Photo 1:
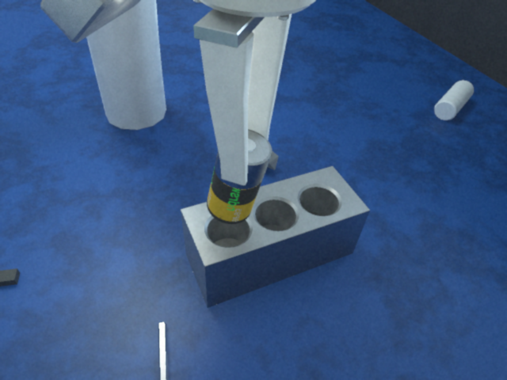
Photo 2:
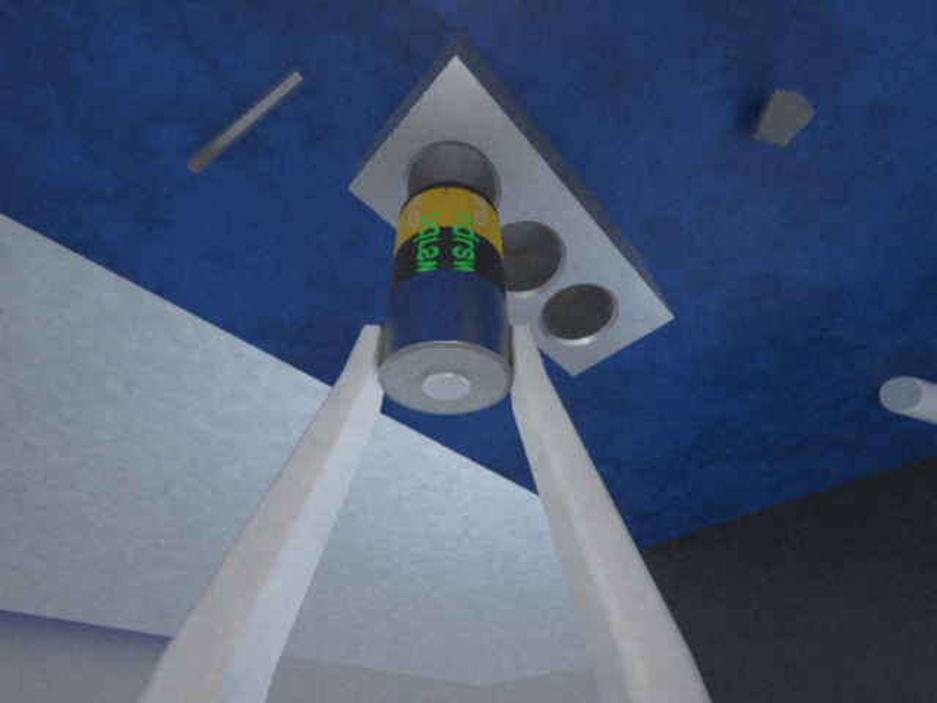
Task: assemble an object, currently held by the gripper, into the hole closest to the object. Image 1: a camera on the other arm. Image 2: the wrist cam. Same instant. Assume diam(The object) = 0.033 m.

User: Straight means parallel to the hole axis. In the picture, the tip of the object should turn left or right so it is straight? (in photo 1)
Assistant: right
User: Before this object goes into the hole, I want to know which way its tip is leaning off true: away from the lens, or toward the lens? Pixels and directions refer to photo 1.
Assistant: Away from the lens
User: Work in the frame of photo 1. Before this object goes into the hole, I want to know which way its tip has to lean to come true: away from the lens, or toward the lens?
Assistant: Toward the lens
